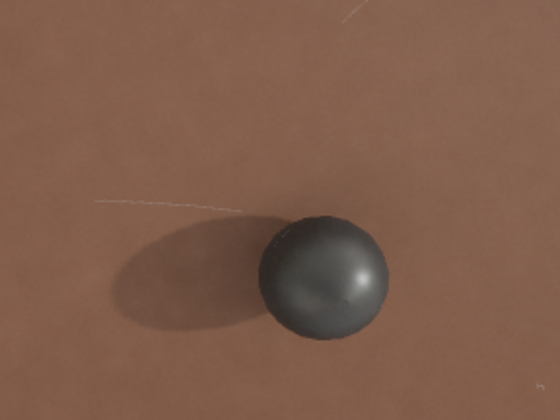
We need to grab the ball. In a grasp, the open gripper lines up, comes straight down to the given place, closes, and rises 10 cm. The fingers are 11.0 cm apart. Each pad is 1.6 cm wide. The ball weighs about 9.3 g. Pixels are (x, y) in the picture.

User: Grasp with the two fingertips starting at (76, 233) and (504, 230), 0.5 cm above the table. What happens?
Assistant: It's held firmly, and lifts cleanly.
